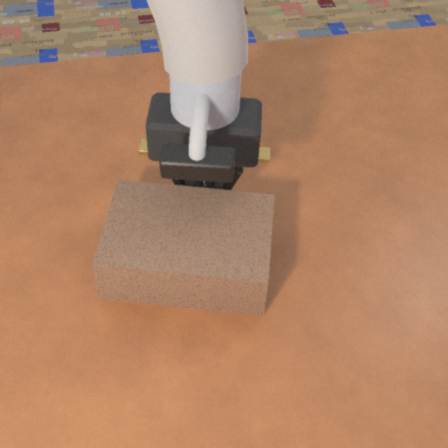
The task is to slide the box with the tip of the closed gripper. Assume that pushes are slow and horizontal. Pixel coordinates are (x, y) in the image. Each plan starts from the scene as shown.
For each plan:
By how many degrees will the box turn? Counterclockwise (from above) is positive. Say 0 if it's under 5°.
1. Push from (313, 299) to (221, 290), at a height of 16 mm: -19
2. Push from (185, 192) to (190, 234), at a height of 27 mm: 0
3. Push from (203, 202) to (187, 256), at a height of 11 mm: 0
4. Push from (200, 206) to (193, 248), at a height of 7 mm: 0
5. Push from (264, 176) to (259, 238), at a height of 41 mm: -27
